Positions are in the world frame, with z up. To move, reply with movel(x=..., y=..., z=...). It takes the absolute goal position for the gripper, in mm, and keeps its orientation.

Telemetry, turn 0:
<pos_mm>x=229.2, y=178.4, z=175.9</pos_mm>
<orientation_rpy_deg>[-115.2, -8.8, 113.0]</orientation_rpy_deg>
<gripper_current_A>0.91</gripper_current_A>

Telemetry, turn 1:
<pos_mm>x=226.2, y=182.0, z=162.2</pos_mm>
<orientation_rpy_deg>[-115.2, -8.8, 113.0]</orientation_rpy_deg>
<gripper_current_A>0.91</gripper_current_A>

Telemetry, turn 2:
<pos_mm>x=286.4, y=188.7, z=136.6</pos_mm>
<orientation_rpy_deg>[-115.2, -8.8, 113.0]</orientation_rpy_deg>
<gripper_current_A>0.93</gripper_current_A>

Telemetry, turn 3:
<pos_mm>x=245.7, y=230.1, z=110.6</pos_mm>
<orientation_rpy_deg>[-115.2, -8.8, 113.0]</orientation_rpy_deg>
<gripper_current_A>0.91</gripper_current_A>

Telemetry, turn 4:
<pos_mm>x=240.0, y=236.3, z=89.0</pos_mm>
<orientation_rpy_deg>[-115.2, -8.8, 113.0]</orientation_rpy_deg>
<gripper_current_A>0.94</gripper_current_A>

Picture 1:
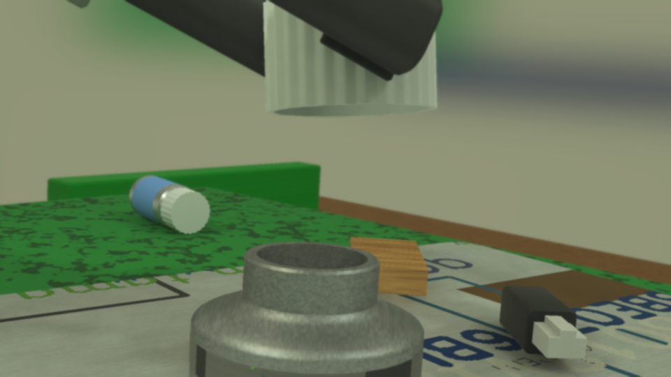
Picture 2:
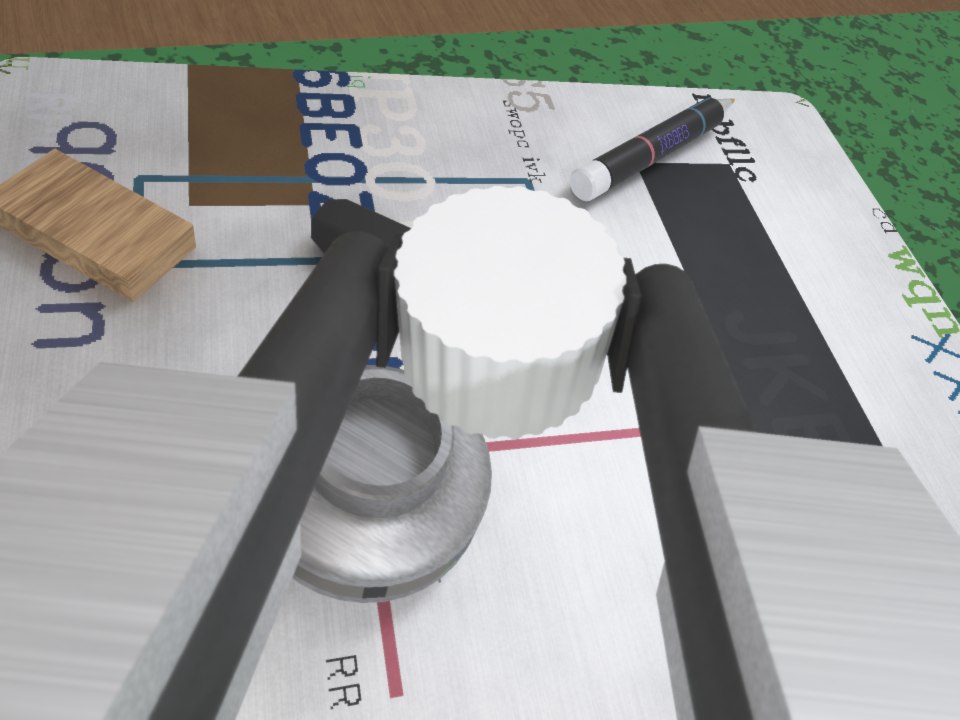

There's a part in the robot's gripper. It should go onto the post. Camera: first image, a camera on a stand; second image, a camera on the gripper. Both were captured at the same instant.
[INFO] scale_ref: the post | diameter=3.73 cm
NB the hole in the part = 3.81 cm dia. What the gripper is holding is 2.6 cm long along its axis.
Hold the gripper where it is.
movel(x=240.0, y=236.3, z=89.0)
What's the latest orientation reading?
[-115.2, -8.8, 113.0]
